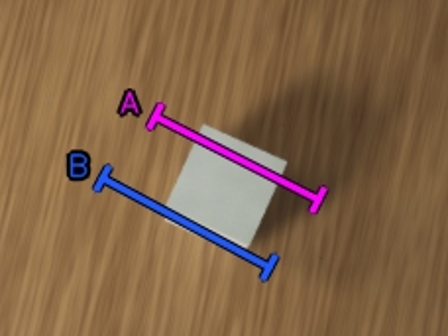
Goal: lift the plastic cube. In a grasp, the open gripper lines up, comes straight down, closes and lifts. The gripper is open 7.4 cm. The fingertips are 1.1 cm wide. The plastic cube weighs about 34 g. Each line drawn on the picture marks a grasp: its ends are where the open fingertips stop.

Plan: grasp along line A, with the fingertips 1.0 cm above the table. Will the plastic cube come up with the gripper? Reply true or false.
true
